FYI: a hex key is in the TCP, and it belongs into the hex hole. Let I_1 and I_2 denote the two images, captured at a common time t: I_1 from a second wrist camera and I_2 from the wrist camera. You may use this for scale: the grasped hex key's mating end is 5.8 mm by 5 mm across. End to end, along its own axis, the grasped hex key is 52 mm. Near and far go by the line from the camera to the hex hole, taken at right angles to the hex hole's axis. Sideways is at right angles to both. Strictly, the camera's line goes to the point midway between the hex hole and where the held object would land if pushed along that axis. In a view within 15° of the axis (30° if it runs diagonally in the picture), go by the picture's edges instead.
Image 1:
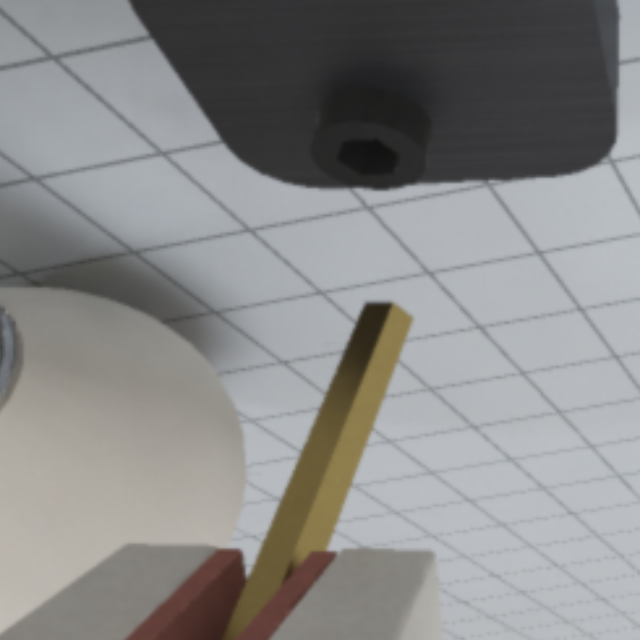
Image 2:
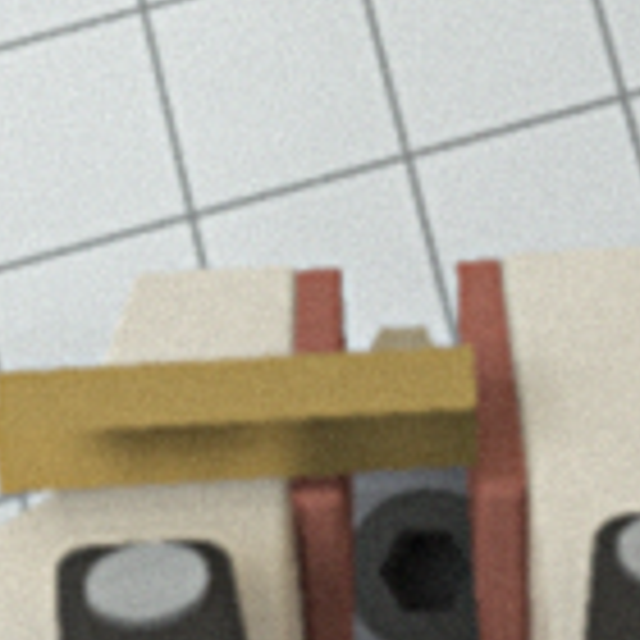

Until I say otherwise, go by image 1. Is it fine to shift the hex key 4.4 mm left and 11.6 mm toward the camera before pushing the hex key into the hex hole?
No. Tilt the hex key's back end 10° right and 6° away from the camera, pivoting on its leading end. Then make that move, and guide it straight in.
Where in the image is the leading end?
[387, 314]
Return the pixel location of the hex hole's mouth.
[369, 157]
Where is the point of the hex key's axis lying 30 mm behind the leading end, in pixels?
[277, 588]
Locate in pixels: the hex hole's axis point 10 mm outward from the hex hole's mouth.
[353, 238]
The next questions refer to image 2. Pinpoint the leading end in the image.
[403, 365]
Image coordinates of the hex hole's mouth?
[425, 569]
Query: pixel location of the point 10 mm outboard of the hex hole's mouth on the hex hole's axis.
[407, 565]
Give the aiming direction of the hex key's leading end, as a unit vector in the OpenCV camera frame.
[-0.05, 0.08, 1.00]
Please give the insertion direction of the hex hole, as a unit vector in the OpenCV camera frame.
[0.08, 0.23, 0.97]
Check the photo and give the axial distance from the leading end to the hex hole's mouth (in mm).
11.2 mm
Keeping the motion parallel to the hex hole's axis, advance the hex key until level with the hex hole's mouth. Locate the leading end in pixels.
[423, 384]
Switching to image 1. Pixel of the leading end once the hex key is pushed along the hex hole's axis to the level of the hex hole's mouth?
[401, 228]
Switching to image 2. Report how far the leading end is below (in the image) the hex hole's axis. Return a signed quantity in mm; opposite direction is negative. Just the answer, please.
-12.4
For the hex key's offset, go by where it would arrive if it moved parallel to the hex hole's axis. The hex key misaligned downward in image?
No
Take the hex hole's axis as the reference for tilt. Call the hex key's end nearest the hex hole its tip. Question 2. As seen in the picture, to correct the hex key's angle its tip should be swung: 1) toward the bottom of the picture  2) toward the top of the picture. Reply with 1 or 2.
1
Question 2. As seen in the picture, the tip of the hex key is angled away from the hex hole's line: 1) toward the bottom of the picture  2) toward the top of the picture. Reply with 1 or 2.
2
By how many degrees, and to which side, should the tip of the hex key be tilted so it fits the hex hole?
7° to the right
